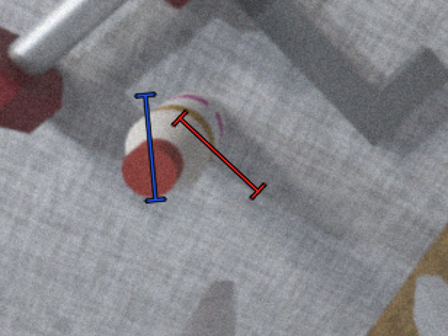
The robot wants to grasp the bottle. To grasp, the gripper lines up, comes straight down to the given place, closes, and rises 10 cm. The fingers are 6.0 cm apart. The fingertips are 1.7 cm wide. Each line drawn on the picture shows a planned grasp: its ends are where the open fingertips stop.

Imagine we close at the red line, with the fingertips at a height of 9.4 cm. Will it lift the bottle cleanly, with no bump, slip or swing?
No
